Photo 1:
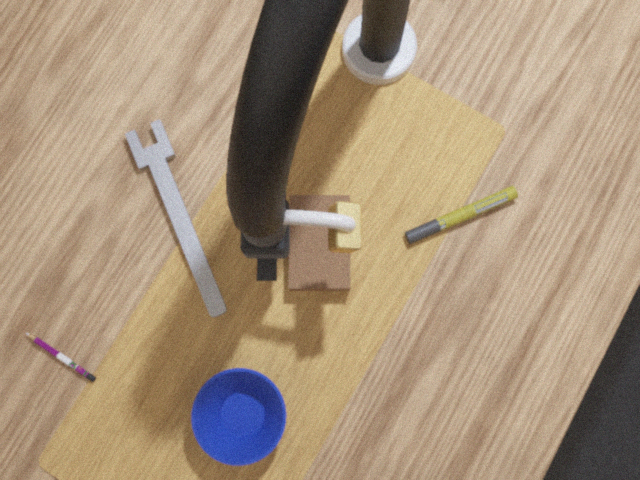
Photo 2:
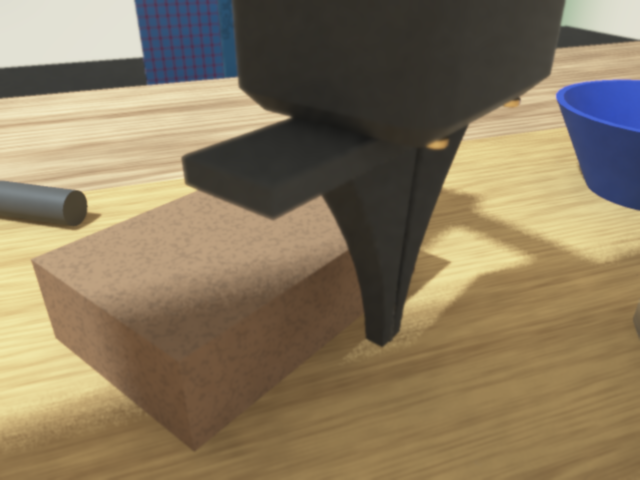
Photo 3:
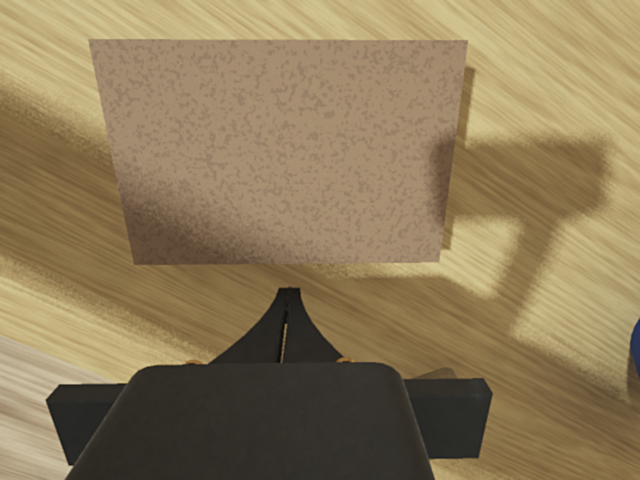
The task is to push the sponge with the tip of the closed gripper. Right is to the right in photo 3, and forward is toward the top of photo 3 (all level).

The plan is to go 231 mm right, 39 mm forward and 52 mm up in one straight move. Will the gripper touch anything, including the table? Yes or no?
No
